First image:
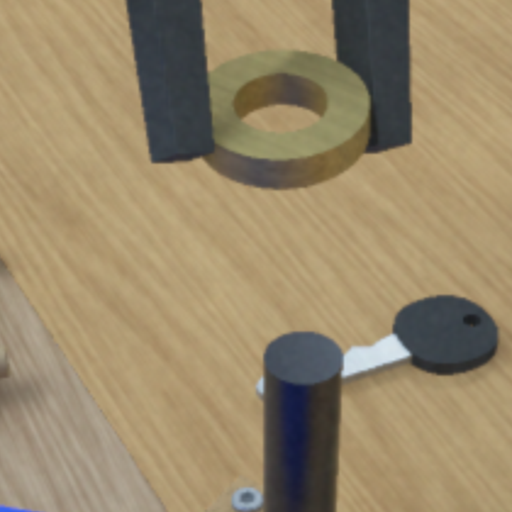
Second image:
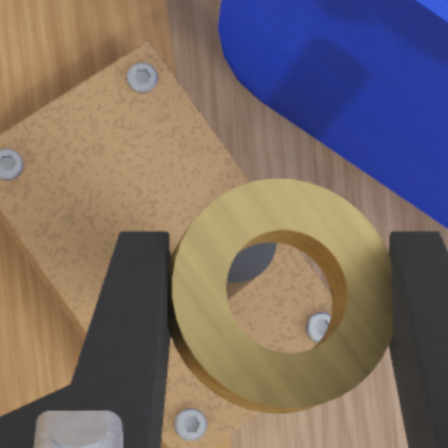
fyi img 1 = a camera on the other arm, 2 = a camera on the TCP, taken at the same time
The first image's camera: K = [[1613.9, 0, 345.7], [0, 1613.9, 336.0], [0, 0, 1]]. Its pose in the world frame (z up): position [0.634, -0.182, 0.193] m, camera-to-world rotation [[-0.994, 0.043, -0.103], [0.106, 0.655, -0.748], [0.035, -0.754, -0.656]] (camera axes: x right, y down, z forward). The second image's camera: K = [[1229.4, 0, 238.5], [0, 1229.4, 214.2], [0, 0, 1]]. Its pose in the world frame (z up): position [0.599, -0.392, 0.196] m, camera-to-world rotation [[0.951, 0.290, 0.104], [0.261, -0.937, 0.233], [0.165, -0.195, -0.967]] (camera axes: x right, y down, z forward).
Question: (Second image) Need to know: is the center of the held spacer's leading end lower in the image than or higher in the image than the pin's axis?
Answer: lower
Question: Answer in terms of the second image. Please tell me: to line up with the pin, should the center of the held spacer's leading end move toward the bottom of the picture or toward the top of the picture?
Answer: up
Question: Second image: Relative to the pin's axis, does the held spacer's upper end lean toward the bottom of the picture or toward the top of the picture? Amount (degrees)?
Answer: up, 3.9°
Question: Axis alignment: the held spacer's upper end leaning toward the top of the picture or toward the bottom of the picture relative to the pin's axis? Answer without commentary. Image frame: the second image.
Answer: up
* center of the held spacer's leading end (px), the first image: (281, 134)
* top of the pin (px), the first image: (303, 357)
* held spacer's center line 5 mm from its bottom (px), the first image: (280, 105)
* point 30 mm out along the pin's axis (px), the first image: (307, 190)
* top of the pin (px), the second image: (234, 239)
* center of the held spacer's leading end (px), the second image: (274, 300)
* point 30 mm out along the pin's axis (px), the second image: (278, 192)
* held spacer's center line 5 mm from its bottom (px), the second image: (286, 291)
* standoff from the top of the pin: 31.0 mm
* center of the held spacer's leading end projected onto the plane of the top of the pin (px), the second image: (228, 330)
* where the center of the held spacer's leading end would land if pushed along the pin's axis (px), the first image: (279, 305)
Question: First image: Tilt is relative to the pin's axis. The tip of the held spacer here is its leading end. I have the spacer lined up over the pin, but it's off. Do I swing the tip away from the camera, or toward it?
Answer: Toward the camera.
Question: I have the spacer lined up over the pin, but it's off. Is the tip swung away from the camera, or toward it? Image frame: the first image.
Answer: Away from the camera.
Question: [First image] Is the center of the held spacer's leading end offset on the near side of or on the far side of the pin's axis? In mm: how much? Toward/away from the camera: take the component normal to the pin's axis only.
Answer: far side, 11.7 mm
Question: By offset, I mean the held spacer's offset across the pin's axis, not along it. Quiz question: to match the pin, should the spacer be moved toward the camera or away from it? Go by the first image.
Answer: Toward it
